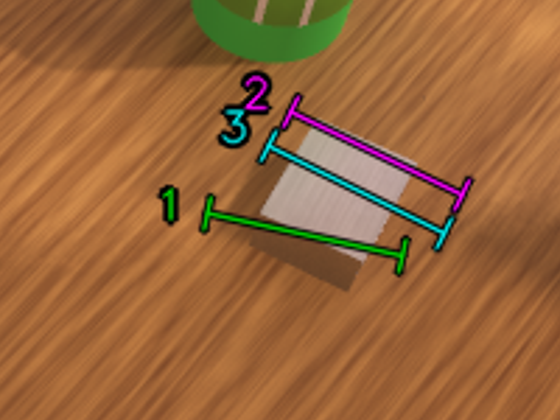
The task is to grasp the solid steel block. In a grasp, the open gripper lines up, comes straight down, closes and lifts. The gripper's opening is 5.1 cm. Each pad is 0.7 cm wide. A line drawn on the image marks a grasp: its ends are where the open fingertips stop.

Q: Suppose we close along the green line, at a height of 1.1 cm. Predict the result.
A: It's held firmly, and lifts cleanly.
